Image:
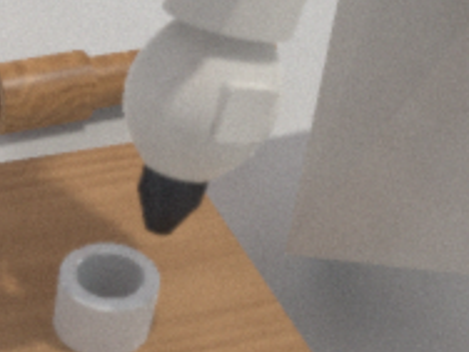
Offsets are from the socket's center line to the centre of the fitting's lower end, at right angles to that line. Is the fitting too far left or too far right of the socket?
right
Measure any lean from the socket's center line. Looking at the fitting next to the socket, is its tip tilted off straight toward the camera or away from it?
Its tip is tilted off toward the camera.
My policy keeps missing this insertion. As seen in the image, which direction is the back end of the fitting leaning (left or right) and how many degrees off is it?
Right, 6 degrees
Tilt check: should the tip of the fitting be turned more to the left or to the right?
right
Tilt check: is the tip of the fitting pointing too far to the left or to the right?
left
